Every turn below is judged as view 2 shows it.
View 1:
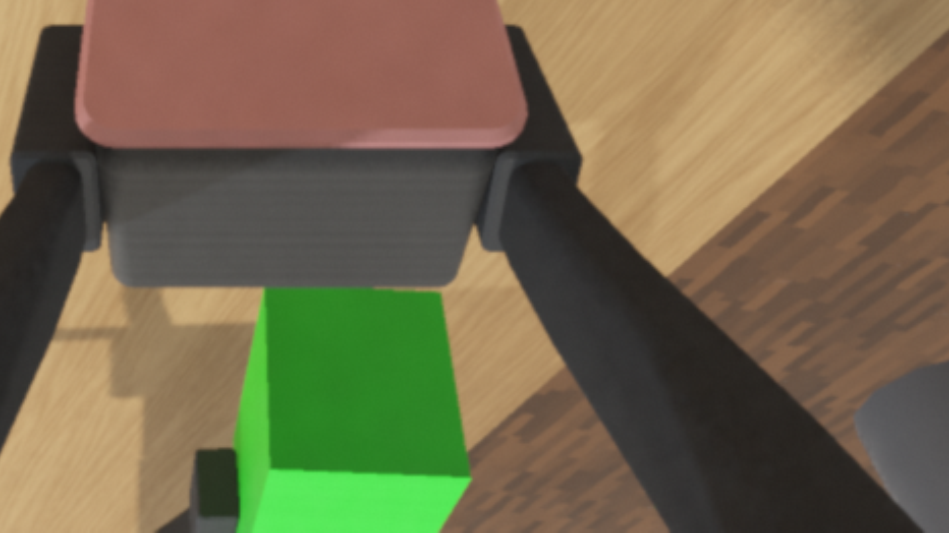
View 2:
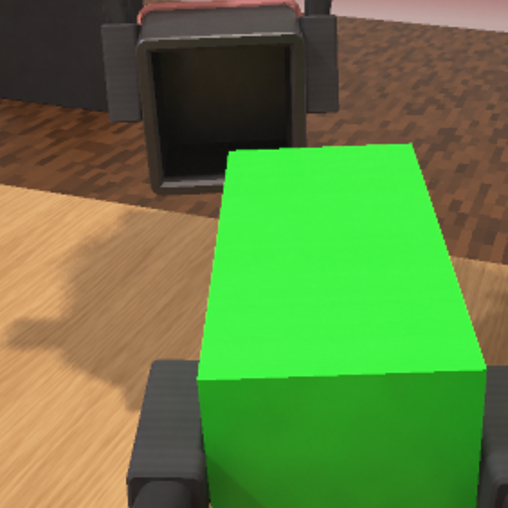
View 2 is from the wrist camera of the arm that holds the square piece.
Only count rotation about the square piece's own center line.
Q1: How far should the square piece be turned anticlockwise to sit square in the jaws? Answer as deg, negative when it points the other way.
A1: -4
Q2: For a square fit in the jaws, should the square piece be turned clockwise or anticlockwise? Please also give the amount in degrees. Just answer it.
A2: clockwise, 4°
